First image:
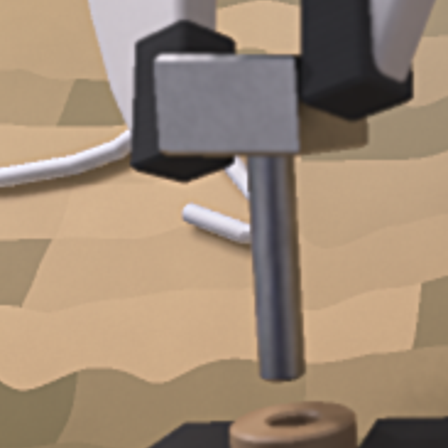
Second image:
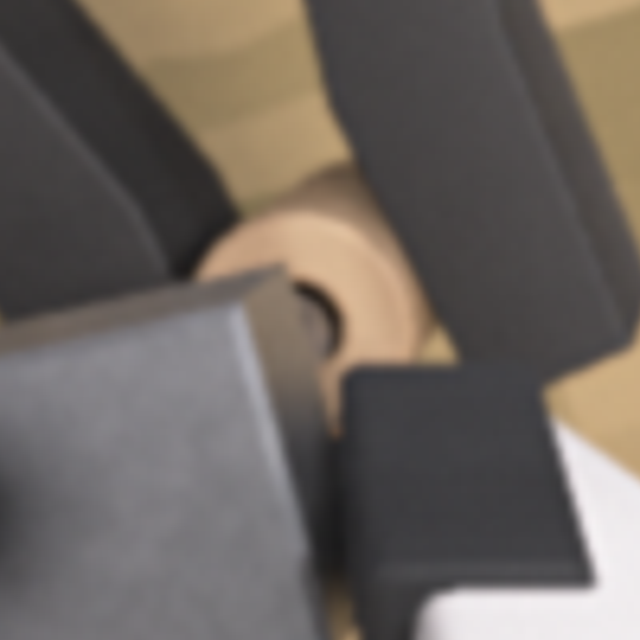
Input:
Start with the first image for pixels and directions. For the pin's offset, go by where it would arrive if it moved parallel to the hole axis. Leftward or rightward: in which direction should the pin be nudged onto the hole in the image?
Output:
Rightward

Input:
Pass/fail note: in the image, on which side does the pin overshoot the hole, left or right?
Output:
Left

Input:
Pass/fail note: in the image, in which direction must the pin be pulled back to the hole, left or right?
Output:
Right
